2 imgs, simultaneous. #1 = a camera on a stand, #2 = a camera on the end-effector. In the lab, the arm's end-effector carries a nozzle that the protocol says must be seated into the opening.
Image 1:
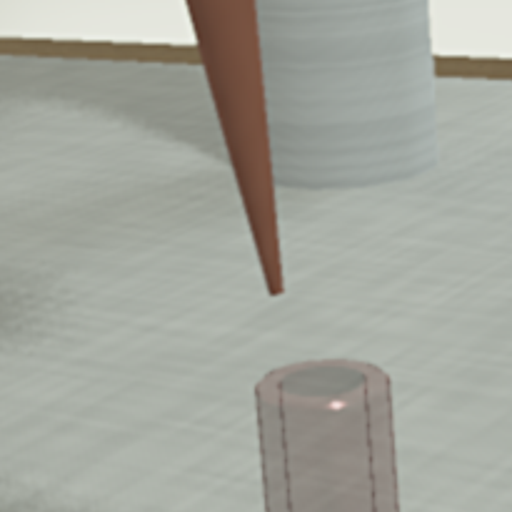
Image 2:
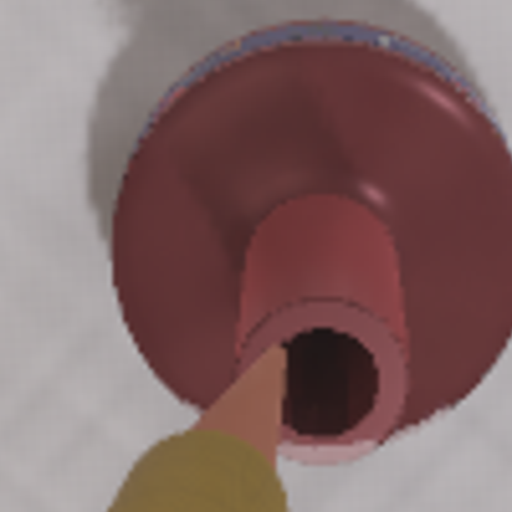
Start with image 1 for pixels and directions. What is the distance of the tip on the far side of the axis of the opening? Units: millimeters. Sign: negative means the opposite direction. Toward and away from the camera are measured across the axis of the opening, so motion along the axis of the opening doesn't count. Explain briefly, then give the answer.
Image 1: tip at x=276, y=293, opening at x=322, y=381
Image 2: tip at x=275, y=356, opening at x=322, y=383
Let g be the gap along the axis, d the offset away from image 1's camera, and s the offset to the right in image 1
s ≈ -4.6 mm
In image 1 it looks 10.7 mm out along the axis: 0.94 g + 0.34 d = 10.7
In image 2 it looks -2.4 mm out along the axis: 0.27 g - 0.96 d + 0.11 s = -2.4
Solving: g = 9.7 mm, d = 4.7 mm
Final answer: 4.7

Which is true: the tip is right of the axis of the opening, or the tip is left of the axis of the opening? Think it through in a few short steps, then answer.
Tip at x=276, y=293, opening at x=322, y=381
Gap along the axis ≈ 9.7 mm
Pushed straight in, it lands at x=283, y=370
Its miss has a component of 38.3 px left
Scale that way ≈ 8.37 px/mm
Offset = 38.3 / 8.37 = 4.6 mm
Final answer: left

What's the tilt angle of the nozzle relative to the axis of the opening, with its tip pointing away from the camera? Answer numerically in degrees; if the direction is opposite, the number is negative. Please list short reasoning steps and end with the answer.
Tip at x=276, y=293
30 mm back along its center line: x=229, y=49
If it were straight, that would be at x=256, y=45
The difference has a component of 0.1 px away from the camera
At about 1.5 px/mm, that's 0.1 / 1.5 = 0.1 mm
Its back end leans asin(0.1 / 30) = 0° that way
Final answer: 0
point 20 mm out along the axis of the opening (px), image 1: x=309, y=217
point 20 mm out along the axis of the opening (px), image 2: x=322, y=448
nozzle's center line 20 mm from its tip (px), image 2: x=246, y=418
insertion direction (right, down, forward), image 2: [0.07, -0.30, 0.95]
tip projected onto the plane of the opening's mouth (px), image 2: x=277, y=327
